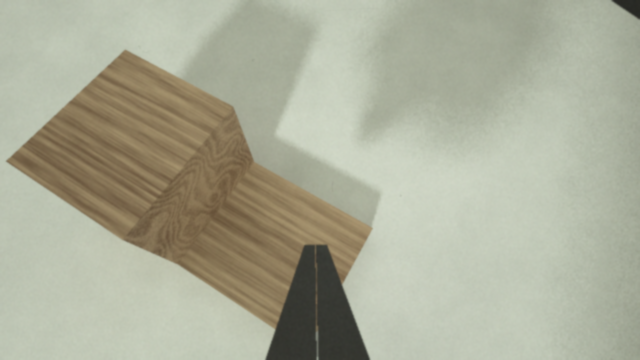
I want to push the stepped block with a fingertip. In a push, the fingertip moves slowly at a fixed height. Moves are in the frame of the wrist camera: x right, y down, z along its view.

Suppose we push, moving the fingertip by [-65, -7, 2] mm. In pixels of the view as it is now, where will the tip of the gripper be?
[134, 232]

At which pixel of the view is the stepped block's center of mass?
[187, 187]

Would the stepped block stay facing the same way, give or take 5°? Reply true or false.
false

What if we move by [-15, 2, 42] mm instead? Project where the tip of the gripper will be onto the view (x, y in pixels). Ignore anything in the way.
[285, 238]

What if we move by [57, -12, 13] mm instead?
[463, 214]

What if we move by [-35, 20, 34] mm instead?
[237, 281]

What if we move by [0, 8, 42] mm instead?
[316, 251]

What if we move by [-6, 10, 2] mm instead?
[298, 279]

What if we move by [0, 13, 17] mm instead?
[316, 275]

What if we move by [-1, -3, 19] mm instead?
[313, 236]
